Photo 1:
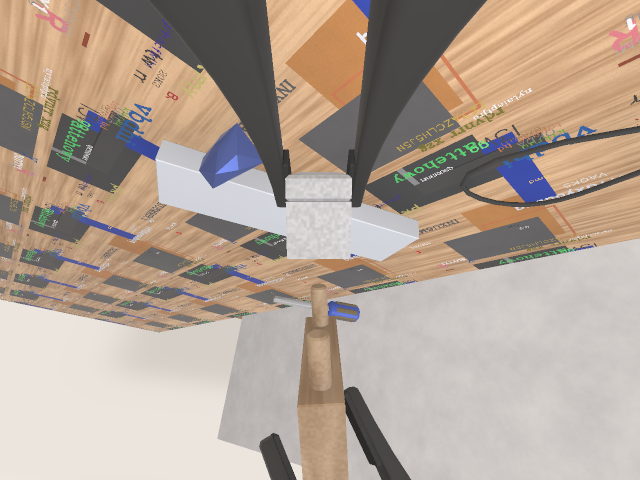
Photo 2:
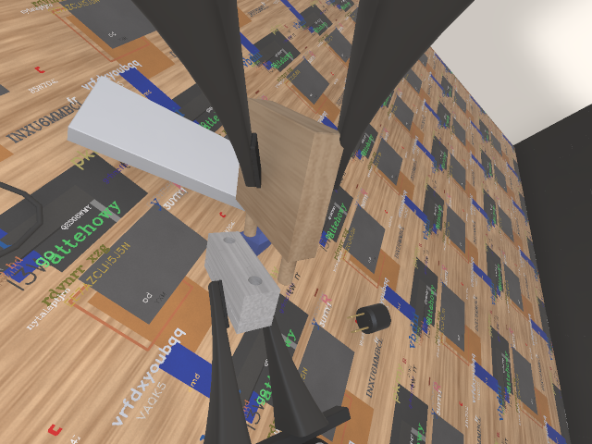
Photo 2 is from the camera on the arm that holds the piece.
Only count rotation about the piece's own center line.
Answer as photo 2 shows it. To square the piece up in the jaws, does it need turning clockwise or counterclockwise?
Clockwise
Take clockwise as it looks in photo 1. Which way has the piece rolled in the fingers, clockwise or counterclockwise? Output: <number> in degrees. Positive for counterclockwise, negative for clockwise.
-30
